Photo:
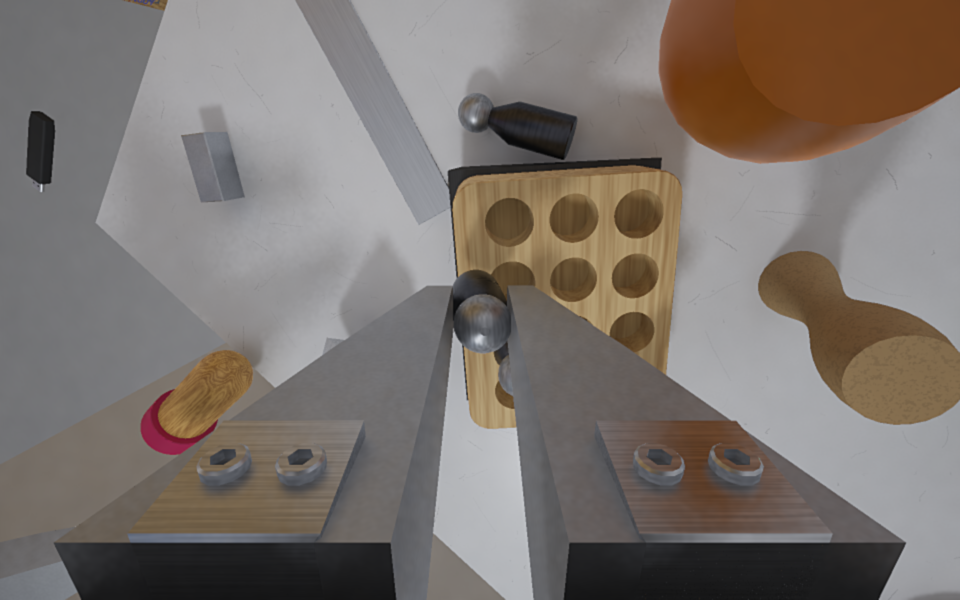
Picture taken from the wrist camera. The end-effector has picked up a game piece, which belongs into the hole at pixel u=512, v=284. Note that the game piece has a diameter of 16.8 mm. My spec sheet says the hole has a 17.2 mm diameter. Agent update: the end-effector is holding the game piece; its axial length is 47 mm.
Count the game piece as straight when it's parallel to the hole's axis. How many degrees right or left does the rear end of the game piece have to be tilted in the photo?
4° left.

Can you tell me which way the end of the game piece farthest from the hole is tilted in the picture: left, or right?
Right

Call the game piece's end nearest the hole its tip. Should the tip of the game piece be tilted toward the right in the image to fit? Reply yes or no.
yes

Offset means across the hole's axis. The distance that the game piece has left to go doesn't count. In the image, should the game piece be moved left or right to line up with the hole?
Right

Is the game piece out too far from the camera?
No

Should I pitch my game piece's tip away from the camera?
No.

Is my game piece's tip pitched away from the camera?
Yes.

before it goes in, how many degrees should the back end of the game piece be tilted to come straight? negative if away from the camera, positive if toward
-8°
